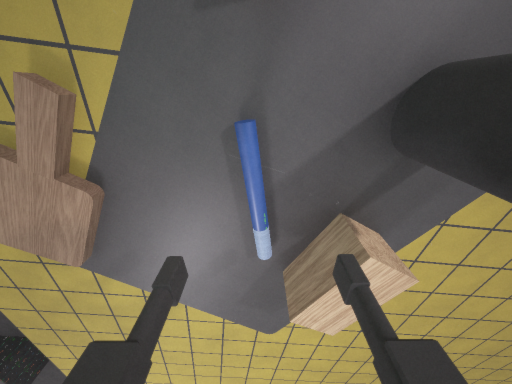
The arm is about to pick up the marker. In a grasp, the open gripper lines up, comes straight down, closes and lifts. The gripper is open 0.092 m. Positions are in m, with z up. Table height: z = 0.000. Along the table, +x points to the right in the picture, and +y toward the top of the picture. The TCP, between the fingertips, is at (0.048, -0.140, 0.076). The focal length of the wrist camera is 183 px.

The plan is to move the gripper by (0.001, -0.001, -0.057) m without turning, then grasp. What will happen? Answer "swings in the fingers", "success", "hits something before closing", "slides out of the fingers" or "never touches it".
never touches it

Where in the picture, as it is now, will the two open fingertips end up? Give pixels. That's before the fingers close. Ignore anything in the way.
(208, 213) and (311, 212)

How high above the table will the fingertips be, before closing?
0.018 m
